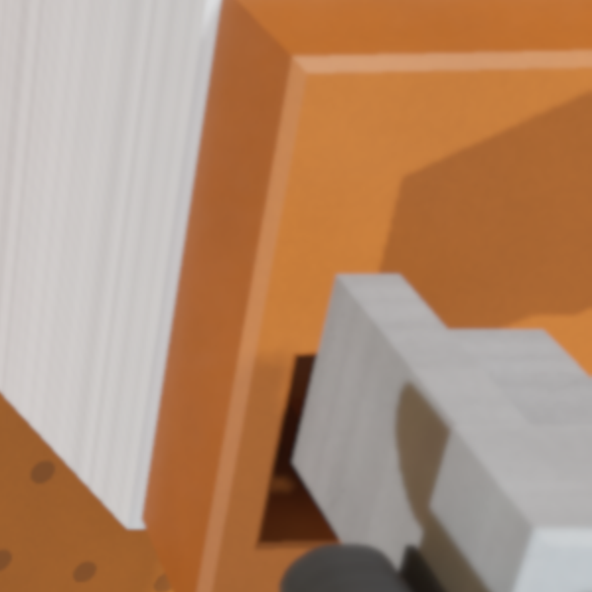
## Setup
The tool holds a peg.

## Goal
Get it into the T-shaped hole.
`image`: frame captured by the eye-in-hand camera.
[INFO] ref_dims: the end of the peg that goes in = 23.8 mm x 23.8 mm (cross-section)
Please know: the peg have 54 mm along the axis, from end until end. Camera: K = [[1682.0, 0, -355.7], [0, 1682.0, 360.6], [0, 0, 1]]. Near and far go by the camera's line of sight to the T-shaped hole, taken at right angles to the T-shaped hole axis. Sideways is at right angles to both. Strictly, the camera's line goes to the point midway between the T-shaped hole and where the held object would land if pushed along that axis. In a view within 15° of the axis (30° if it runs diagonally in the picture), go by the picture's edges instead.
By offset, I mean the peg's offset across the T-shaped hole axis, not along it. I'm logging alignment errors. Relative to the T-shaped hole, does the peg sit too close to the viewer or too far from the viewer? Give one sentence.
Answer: It sits too close to the viewer.
